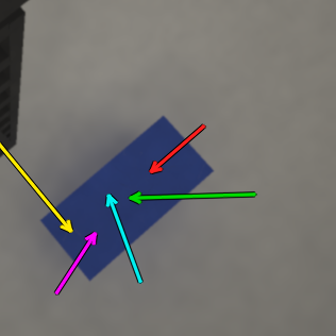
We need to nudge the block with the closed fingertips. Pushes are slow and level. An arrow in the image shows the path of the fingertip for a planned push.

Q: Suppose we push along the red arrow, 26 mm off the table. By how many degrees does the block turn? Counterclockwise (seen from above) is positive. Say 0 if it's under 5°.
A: 0
